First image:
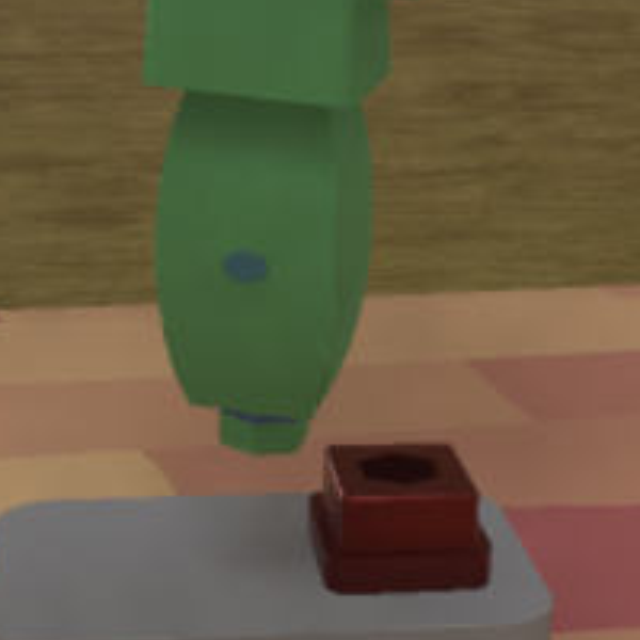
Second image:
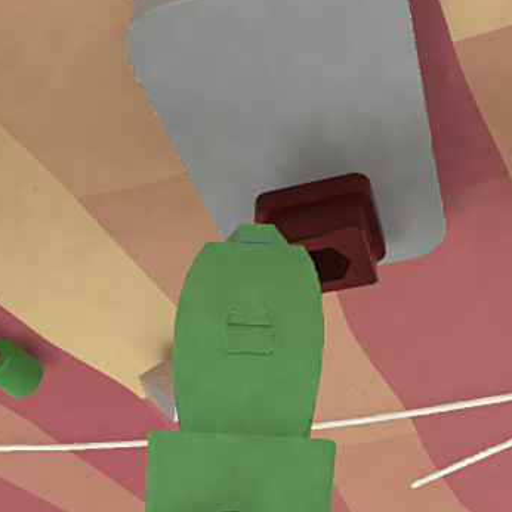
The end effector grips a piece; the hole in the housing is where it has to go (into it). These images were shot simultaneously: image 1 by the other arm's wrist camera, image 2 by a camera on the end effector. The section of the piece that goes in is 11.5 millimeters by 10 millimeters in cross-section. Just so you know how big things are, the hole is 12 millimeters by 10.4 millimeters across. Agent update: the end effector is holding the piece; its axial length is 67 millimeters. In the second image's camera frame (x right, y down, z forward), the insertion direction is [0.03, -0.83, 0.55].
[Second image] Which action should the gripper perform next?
Tilt the piece's back end 2° toward the viewer, pivoting on its tip. Twist it 19° anticlockwise, as seen from its back end. Shift the piece 12.3 mm to the right and 15.7 mm away from the viewer. Then guide it straight in.

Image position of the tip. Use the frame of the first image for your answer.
(264, 440)

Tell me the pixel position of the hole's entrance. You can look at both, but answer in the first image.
(399, 468)

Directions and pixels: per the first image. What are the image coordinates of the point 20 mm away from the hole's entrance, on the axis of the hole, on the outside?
(403, 319)

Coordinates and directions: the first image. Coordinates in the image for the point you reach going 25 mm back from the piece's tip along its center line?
(269, 237)

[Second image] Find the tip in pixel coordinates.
(256, 241)

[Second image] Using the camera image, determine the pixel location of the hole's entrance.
(322, 266)

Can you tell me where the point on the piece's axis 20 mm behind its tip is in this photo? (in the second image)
(250, 336)

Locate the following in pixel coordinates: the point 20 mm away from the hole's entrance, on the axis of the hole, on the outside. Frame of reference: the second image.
(325, 349)

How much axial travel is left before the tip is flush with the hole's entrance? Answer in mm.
7.1 mm

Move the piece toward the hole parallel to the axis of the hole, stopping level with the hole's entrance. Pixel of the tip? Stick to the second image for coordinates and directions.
(257, 212)

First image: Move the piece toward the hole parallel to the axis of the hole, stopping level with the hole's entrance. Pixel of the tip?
(264, 494)

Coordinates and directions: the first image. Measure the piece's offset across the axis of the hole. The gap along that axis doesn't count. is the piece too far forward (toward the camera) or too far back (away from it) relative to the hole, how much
too far forward, 10.0 mm

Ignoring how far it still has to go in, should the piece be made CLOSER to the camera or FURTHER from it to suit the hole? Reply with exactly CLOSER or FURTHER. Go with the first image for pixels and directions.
FURTHER
